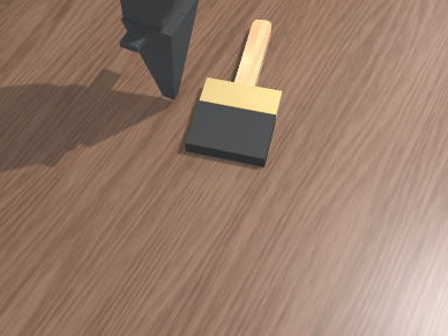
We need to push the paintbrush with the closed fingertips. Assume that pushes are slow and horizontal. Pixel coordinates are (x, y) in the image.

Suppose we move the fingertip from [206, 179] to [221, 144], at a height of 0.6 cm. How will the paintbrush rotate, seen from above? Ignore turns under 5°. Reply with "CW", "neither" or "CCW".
neither
